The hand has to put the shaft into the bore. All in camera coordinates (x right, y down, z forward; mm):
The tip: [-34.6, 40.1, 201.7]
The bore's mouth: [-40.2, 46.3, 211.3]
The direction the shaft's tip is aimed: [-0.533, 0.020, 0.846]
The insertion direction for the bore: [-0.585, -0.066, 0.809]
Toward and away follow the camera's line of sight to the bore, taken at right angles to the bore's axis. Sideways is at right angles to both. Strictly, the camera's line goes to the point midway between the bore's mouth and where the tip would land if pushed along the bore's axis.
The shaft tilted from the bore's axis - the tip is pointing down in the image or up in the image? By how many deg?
2° down
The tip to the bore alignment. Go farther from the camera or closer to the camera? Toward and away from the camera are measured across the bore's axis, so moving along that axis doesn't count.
farther
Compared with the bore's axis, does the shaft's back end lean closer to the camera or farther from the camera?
closer
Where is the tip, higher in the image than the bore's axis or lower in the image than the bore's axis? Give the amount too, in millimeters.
5.3 mm higher
